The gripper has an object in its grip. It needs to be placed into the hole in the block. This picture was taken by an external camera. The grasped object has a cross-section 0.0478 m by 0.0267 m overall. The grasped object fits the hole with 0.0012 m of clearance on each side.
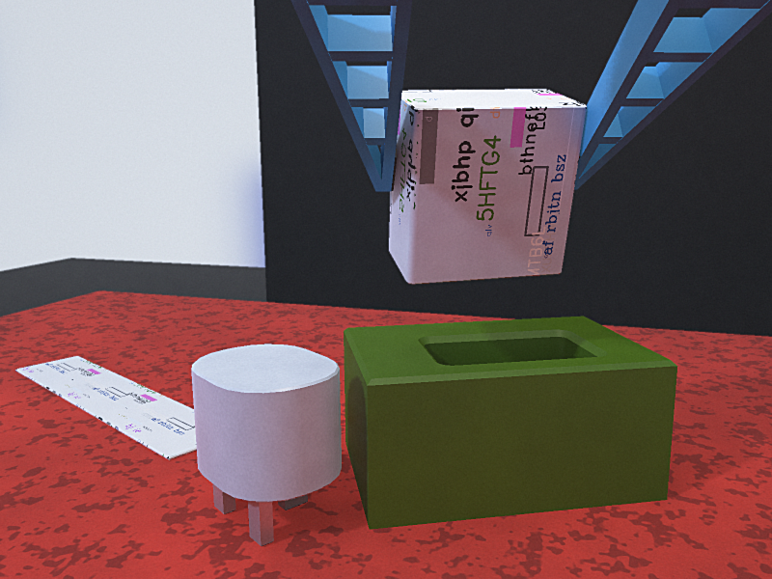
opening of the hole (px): (509, 345)
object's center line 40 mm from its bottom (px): (484, 131)
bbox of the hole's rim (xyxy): [422, 330, 604, 363]
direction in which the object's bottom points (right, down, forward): [-0.03, 0.90, 0.44]
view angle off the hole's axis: 74°
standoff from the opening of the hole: 2.76 cm
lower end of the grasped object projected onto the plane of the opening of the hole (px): (471, 347)
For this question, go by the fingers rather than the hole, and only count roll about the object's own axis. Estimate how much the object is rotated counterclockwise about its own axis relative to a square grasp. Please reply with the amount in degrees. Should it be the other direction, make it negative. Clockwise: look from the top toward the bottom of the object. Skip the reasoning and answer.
9
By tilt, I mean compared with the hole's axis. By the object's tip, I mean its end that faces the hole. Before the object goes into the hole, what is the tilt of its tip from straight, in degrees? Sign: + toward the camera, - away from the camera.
-14°
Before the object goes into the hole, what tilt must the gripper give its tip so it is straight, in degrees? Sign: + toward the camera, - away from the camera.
+14°
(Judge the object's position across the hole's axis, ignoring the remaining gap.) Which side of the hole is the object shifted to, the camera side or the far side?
The camera side, 3.7 mm.
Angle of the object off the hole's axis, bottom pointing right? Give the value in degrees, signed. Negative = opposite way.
-4
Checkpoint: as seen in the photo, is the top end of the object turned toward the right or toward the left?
right
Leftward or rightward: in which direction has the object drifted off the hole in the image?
Leftward
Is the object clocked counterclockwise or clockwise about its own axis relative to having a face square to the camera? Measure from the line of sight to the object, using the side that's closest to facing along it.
counterclockwise
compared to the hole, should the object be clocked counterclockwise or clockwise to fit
clockwise
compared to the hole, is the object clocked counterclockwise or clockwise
counterclockwise
